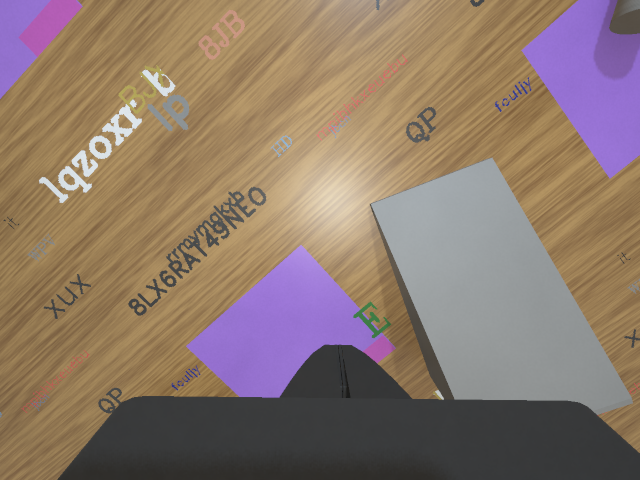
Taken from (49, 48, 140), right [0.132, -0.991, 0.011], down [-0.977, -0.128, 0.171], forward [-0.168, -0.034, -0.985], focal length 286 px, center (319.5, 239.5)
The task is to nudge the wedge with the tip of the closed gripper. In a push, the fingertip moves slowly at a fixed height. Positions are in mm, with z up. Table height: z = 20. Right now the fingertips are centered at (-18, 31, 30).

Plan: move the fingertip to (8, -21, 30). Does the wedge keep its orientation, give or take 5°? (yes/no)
yes
